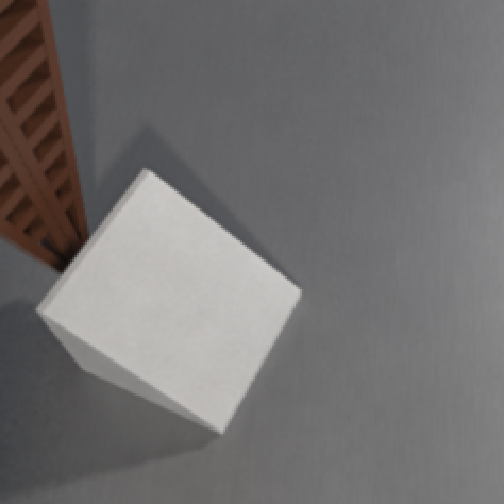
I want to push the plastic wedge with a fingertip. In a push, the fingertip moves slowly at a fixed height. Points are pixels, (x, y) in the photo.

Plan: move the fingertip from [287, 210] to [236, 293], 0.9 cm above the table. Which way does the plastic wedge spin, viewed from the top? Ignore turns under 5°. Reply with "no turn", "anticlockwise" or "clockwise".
clockwise
